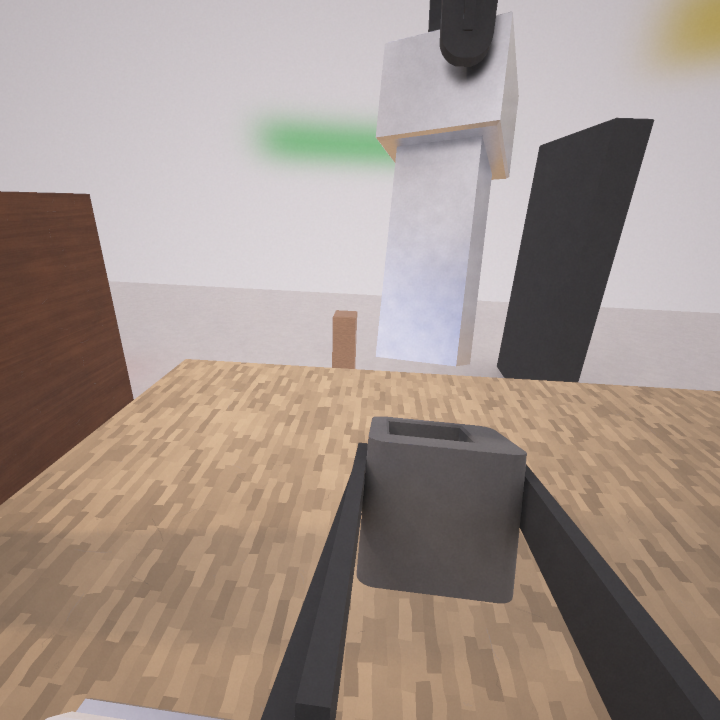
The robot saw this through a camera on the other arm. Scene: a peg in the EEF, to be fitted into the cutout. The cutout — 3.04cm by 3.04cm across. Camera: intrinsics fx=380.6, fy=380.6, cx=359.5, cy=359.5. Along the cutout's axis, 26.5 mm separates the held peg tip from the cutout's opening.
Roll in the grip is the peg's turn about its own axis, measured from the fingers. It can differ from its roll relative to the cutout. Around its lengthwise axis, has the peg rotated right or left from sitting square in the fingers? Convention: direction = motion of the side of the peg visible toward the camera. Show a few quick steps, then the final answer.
Across its leading end, its midline runs from (389, 356) to (463, 365)
Square in the fingers, that would run from (387, 356) to (463, 364)
So it's rolled about 21° left
Final answer: left

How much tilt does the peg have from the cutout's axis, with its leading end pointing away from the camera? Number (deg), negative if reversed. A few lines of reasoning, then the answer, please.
If it were straight, the peg would be seen about 89° from end-on
It's seen about 87° from end-on
Its tail end leans 89 - 87 = 2° towards the camera, so its leading end points away from the camera
Final answer: 2

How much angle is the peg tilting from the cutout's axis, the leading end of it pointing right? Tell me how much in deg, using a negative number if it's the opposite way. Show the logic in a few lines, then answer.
Leading end at (425, 360)
50 mm back along its center line: (439, 232)
If it were straight, that would be at (436, 234)
The difference has a component of 2.4 px right
At about 2.6 px/mm, that's 2.4 / 2.6 = 0.9 mm
Its tail end leans asin(0.9 / 50) = 1° that way, so its leading end points left
Final answer: -1

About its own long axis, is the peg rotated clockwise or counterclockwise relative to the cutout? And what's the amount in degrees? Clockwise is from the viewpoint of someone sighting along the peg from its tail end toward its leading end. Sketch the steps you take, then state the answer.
Across its leading end, its midline runs from (389, 356) to (463, 365)
Matched to the cutout, that would run from (387, 356) to (463, 364)
So it's rolled about 21° clockwise
Final answer: 21 degrees clockwise

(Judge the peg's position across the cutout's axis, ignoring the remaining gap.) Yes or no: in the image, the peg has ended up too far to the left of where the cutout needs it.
Yes

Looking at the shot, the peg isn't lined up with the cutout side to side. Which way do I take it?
Right

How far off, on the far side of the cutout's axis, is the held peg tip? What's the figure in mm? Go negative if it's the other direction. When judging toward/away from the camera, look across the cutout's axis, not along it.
2.6

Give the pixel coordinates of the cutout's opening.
(428, 429)

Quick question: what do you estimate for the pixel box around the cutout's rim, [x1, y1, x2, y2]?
[388, 418, 477, 442]

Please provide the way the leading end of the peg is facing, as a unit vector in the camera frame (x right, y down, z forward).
[-0.10, 0.99, 0.06]

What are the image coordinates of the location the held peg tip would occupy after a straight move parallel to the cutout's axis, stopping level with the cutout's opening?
(419, 427)

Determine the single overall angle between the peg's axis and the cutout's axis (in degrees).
2
